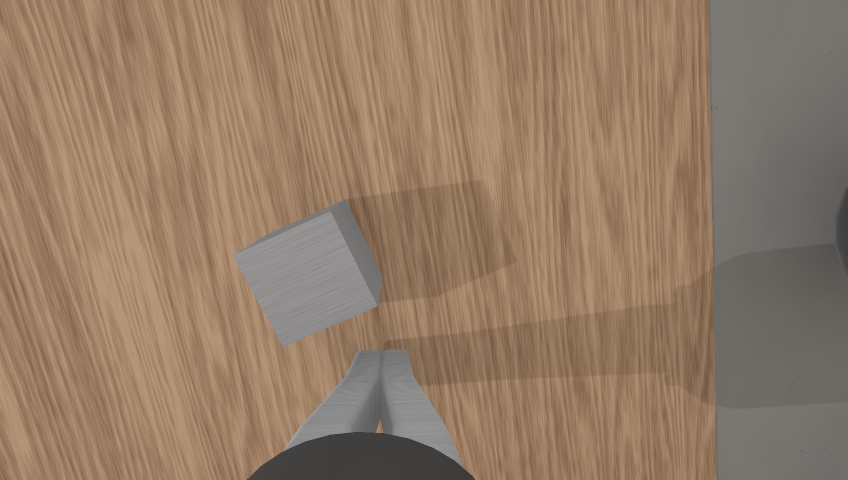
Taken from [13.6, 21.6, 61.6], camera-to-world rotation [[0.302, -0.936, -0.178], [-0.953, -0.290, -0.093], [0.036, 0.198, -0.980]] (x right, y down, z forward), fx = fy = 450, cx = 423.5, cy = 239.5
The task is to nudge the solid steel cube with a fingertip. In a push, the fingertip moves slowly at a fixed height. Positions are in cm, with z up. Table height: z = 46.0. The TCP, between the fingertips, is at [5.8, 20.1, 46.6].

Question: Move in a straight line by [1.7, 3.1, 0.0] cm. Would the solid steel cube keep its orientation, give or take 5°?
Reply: No

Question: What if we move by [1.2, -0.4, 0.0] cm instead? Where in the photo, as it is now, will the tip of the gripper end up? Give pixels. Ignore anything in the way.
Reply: [403, 346]

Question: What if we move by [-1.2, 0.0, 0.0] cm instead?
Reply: [373, 403]

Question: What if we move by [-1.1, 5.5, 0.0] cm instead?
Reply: [224, 360]

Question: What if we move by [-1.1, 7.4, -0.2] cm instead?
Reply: [174, 342]

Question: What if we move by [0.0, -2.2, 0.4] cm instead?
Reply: [440, 395]
